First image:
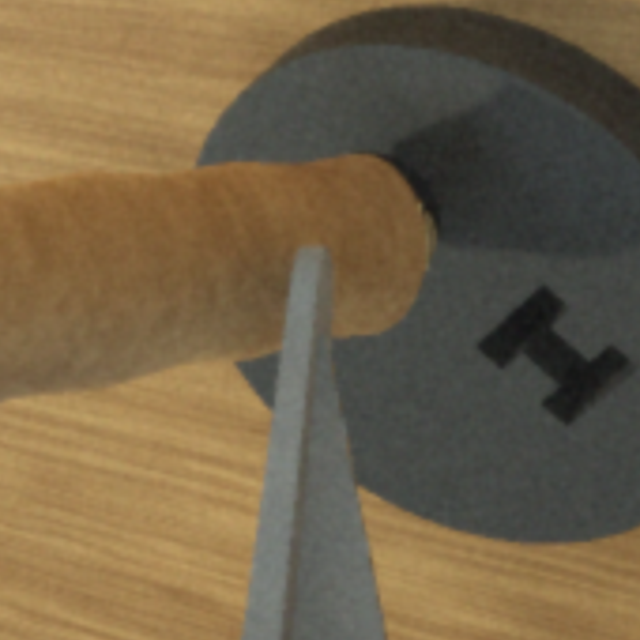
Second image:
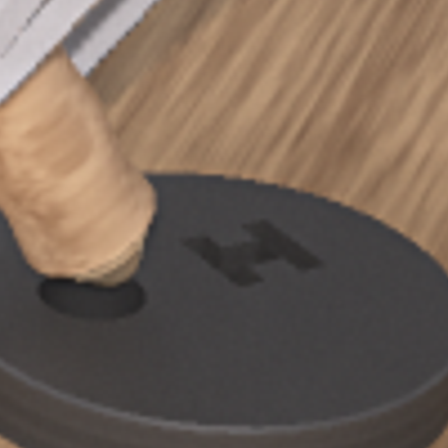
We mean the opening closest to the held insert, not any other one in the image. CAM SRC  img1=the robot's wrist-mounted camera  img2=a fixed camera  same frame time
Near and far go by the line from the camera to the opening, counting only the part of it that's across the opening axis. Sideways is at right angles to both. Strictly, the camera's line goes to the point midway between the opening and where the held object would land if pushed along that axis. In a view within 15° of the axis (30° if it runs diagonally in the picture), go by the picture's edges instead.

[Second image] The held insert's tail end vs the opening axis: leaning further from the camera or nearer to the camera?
nearer
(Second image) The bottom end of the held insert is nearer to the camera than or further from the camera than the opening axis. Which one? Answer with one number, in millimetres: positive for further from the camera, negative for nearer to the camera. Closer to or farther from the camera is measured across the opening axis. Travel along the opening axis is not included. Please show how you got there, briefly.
The second image: tip at (116, 268), opening at (92, 293)
The first image: tip at (414, 236), opening at (383, 206)
Let g be the gap along the axis, d the offset away from the second image's camera, and s the offset to the right in the second image
s ≈ 2.7 mm
In the second image it looks 3.4 mm out along the axis: 0.87 g + 0.48 d = 3.4
In the first image it looks 0.4 mm out along the axis: 0.7 g - 0.55 d + 0.45 s = 0.4
Solving: g = 1.8 mm, d = 3.8 mm
=> 3.8
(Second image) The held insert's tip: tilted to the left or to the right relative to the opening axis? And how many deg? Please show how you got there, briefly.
Tip at (116, 268)
30 mm back along its center line: (13, 97)
If it were straight, that would be at (136, 55)
The difference has a component of 117.9 px to the left
At about 8.16 px/mm, that's 117.9 / 8.16 = 14.4 mm
Its tail end leans asin(14.4 / 30) = 29° that way, so its tip points to the right
=> 29 deg right
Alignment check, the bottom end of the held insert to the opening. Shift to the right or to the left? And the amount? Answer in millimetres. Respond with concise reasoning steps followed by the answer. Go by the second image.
Tip at (116, 268), opening at (92, 293)
Gap along the axis ≈ 1.8 mm
Pushed straight in, it lands at (115, 280)
Its miss has a component of 21.6 px to the right
Scale that way ≈ 7.95 px/mm
Offset = 21.6 / 7.95 = 2.7 mm
=> 2.7 mm left
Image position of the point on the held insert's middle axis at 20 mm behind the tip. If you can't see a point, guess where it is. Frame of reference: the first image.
(269, 255)
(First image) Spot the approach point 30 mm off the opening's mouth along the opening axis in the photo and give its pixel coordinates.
(233, 392)
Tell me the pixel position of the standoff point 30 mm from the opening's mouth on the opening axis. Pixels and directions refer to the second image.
(111, 80)
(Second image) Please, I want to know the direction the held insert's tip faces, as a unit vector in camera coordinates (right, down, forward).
[0.44, 0.70, 0.56]
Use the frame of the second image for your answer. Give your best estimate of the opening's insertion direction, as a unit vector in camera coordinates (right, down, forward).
[-0.06, 0.88, 0.47]
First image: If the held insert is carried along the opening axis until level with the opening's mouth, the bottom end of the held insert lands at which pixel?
(421, 226)
